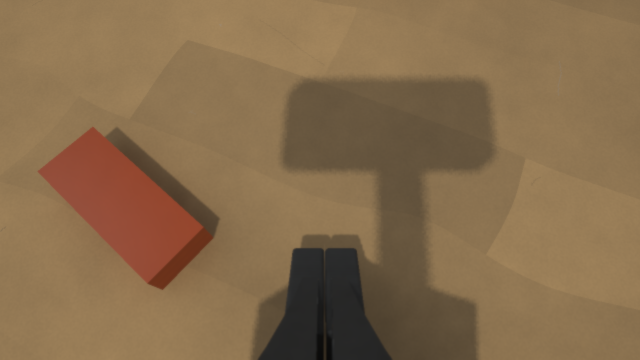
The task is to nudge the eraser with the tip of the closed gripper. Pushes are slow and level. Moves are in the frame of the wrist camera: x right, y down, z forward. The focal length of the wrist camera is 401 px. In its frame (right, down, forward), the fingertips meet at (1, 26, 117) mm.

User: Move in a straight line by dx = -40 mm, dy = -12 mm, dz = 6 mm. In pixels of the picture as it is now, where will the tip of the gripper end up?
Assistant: (192, 226)

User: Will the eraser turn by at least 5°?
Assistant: No.

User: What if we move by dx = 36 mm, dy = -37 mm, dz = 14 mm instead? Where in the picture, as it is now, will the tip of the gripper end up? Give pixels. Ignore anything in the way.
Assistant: (433, 148)

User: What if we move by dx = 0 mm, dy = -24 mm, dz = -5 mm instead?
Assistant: (324, 189)

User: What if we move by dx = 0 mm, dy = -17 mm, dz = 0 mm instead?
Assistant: (324, 213)

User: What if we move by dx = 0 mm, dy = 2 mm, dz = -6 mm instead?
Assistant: (324, 282)
